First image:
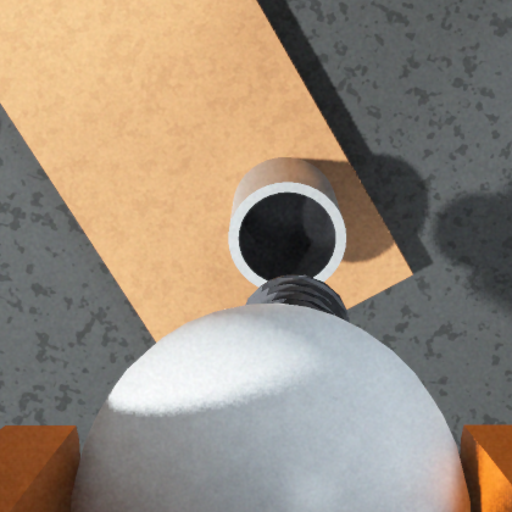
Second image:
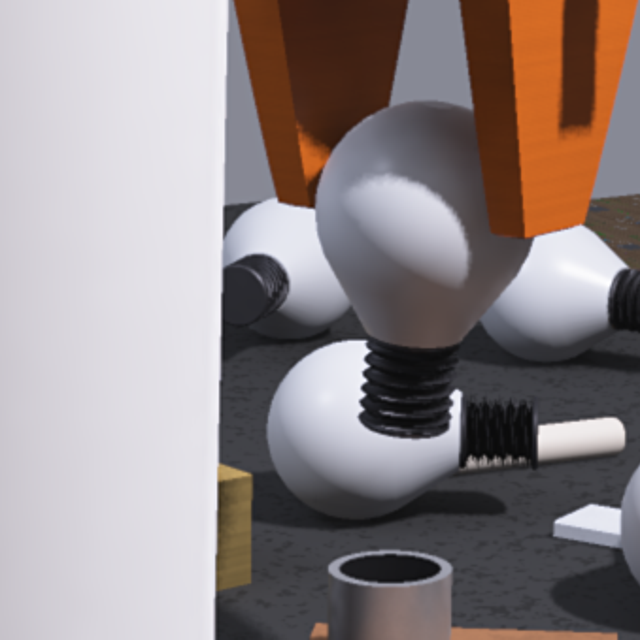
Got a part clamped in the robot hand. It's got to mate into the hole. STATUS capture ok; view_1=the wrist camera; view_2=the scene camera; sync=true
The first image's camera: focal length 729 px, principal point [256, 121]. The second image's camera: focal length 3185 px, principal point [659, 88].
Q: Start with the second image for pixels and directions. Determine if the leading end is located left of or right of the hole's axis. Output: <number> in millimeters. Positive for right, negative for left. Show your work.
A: Leading end at [404, 424], hole at [390, 568]
Gap along the axis ≈ 25.2 mm
Pushed straight in, it lands at [401, 562]
Its miss has a component of 11.4 px right
Scale that way ≈ 5.64 px/mm
Offset = 11.4 / 5.64 = 2.0 mm
Answer: +2.0
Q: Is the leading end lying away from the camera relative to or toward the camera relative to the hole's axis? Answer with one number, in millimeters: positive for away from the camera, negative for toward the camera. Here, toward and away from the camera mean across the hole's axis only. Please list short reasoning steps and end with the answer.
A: The second image: leading end at [404, 424], hole at [390, 568]
The first image: leading end at [296, 323], hole at [287, 239]
Let g be the gap along the axis, d the offset away from the second image's camera, and s the offset to the right in the second image
s ≈ 2.0 mm
In the second image it looks 25.3 mm out along the axis: 0.96 g + 0.29 d = 25.3
In the first image it looks 12.9 mm out along the axis: 0.35 g + 0.81 d + 0.48 s = 12.9
Solving: g = 25.2 mm, d = 3.9 mm
Answer: +3.9
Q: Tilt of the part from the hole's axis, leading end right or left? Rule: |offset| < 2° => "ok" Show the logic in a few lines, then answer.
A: Leading end at [404, 424]
50 mm back along its center line: [432, 152]
If it were straight, that would be at [408, 147]
The difference has a component of 24.3 px right
At about 5.74 px/mm, that's 24.3 / 5.74 = 4.2 mm
Its tail end leans asin(4.2 / 50) = 5° that way, so its leading end points left
Answer: Left
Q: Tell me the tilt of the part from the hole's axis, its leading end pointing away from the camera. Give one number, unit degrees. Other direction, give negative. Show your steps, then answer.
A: Leading end at [404, 424]
50 mm back along its center line: [432, 152]
If it were straight, that would be at [408, 147]
The difference has a component of 3.1 px toward the camera
At about 0.93 px/mm, that's 3.1 / 0.93 = 3.3 mm
Its tail end leans asin(3.3 / 50) = 4° that way, so its leading end points away from the camera
Answer: +4
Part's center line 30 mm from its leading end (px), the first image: [278, 445]
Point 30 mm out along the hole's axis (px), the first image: [293, 311]
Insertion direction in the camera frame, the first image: [0.01, -0.19, 0.98]
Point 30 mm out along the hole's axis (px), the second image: [392, 403]
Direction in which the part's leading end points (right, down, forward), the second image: [-0.12, 0.97, 0.20]
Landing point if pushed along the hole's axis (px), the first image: [290, 261]
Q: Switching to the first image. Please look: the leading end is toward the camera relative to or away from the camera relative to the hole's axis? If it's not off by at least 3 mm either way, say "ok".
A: Away
